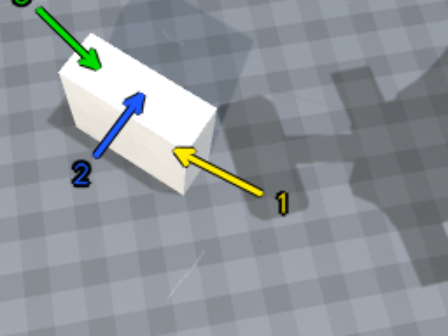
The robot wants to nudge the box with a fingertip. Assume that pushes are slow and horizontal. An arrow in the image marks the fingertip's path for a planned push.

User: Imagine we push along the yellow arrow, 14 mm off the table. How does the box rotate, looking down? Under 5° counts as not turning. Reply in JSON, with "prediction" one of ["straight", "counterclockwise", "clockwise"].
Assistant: {"prediction": "straight"}
